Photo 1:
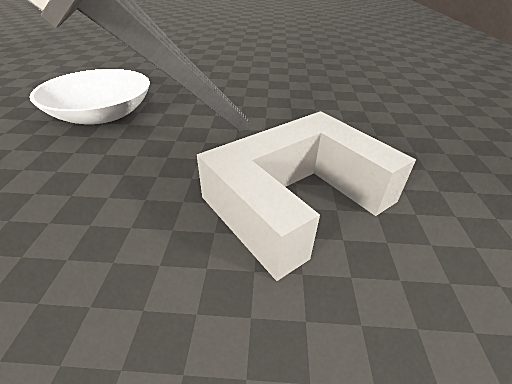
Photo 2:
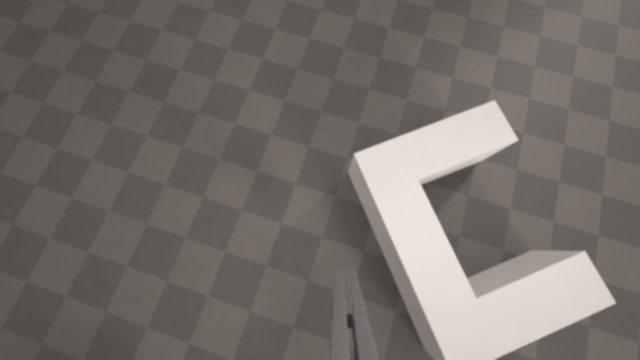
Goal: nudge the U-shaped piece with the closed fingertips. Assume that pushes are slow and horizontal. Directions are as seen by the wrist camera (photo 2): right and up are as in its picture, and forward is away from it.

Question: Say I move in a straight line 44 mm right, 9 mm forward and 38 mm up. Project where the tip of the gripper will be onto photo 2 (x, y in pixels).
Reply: [432, 191]

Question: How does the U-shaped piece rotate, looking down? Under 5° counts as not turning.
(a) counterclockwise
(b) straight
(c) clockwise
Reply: c

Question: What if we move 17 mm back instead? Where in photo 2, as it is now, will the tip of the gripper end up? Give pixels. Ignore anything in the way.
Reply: [348, 291]
